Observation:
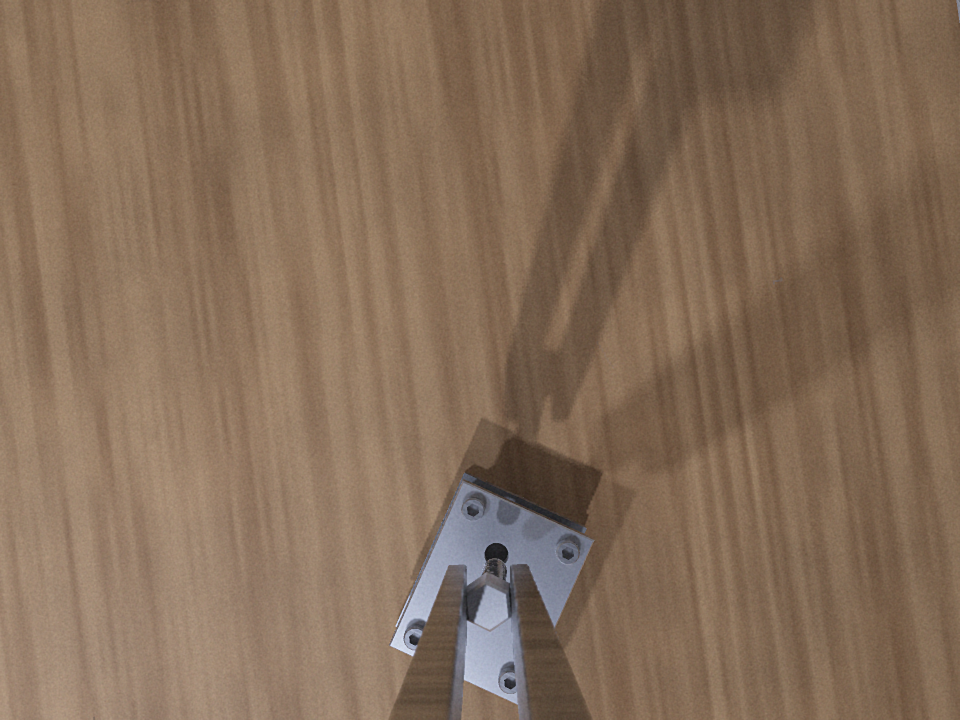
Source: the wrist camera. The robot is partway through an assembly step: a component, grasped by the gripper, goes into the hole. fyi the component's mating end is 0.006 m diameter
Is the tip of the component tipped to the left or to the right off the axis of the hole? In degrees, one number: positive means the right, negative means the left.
5
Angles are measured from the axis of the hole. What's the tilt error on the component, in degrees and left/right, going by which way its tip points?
5° right
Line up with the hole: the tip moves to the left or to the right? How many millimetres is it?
Right, 0.5 mm
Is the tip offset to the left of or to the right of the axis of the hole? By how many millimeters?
Left, 0.5 mm
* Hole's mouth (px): (496,555)
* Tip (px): (495,569)
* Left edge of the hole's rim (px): (484,555)
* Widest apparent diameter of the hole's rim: 24 px
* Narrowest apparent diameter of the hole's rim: 24 px
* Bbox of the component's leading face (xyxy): [483, 557, 506, 581]
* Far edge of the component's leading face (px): (495,581)
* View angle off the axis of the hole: 17°
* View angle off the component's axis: 19°
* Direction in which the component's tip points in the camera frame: [0.10, 0.01, 1.00]
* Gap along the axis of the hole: 10.5 mm
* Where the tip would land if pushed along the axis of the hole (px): (494,556)
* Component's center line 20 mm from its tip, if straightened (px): (496,601)
